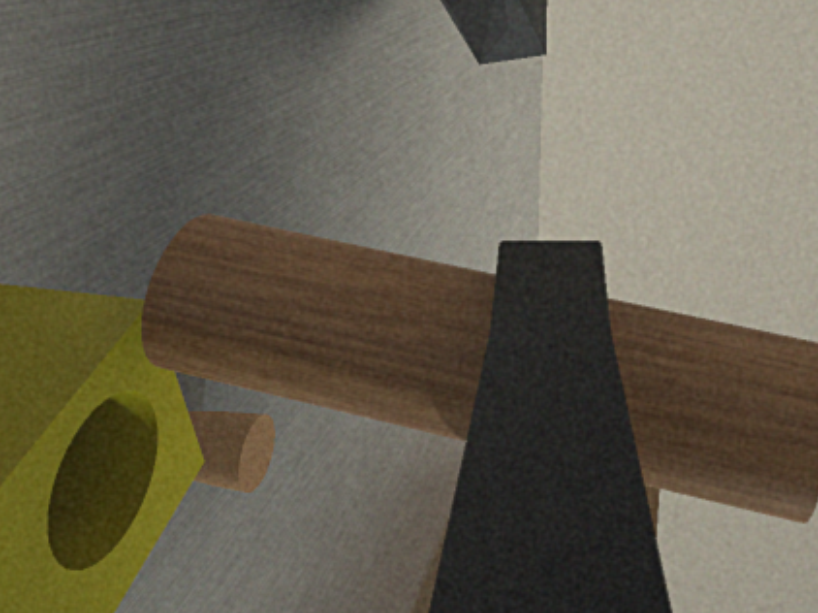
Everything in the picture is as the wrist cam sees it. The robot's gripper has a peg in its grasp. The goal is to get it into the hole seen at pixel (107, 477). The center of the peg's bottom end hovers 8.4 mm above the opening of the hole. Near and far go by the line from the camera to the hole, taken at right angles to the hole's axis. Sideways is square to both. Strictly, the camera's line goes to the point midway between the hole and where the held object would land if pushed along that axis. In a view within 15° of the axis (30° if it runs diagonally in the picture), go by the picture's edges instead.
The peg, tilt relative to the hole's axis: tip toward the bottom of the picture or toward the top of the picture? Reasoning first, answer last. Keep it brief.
Tip at (189, 289)
50 mm back along its center line: (437, 345)
If it were straight, that would be at (439, 316)
The difference has a component of 28.0 px toward the bottom of the picture
At about 5.66 px/mm, that's 28.0 / 5.66 = 4.9 mm
Its rear end leans asin(4.9 / 50) = 6° that way, so its tip points toward the top of the picture
Answer: Up
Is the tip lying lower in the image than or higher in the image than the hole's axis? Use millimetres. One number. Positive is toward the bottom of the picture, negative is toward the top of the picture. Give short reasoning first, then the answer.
Tip at (189, 289), hole at (107, 477)
Gap along the axis ≈ 8.4 mm
Pushed straight in, it lands at (150, 285)
Its miss has a component of 197.7 px toward the top of the picture
Scale that way ≈ 5.78 px/mm
Offset = 197.7 / 5.78 = 34.2 mm
Answer: -34.2
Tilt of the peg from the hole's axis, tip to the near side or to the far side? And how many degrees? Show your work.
Tip at (189, 289)
50 mm back along its center line: (437, 345)
If it were straight, that would be at (439, 316)
The difference has a component of 3.9 px to the far side
At about 1.47 px/mm, that's 3.9 / 1.47 = 2.7 mm
Its rear end leans asin(2.7 / 50) = 3° that way, so its tip points to the near side
Answer: 3° to the near side
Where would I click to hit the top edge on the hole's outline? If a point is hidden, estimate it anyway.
(132, 390)
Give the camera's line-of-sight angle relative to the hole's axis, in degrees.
58
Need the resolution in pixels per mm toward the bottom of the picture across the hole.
6.2
